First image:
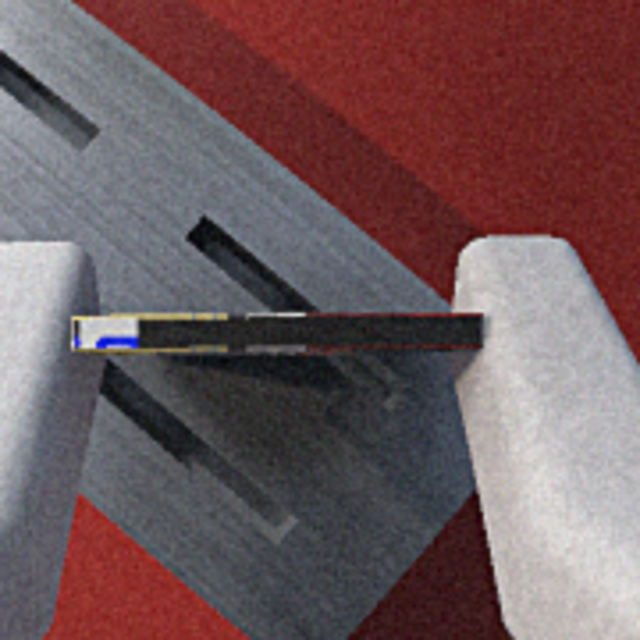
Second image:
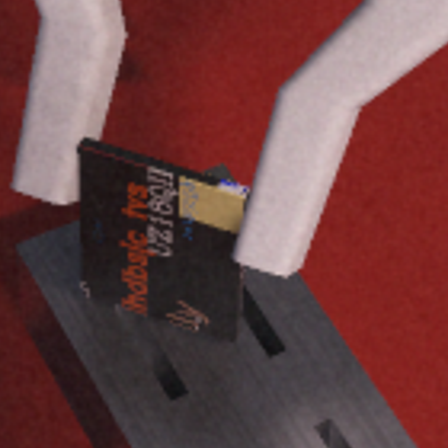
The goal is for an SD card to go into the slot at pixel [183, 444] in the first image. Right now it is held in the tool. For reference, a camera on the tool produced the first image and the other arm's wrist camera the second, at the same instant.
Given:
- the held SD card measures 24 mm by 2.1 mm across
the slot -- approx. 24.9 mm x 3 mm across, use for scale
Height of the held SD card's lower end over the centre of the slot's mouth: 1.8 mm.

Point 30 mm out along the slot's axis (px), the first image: [137, 460]
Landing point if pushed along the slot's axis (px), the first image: [276, 344]
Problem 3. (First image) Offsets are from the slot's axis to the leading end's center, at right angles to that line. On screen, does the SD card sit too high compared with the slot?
Yes
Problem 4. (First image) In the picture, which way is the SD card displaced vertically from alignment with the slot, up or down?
Up
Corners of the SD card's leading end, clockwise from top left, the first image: [142, 332], [409, 330], [409, 354], [142, 356]
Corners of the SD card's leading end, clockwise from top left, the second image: [88, 284], [240, 334], [235, 344], [82, 294]
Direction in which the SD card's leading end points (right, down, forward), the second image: [-0.07, 0.68, 0.73]
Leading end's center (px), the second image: [161, 314]
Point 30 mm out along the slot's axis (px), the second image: [242, 163]
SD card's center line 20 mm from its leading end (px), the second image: [162, 224]
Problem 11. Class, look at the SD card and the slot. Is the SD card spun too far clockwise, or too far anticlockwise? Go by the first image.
anticlockwise
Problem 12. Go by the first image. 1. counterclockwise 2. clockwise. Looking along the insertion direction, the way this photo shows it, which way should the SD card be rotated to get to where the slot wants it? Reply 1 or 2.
2
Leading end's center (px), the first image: [276, 343]
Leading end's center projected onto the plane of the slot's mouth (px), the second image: [161, 321]
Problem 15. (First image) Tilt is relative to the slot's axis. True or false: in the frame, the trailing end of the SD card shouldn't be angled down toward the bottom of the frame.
True
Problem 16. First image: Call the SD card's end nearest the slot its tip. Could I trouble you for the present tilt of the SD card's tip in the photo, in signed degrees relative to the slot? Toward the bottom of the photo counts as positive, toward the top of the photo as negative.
-3°
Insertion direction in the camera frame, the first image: [0.07, 0.06, 1.00]
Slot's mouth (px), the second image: [238, 292]
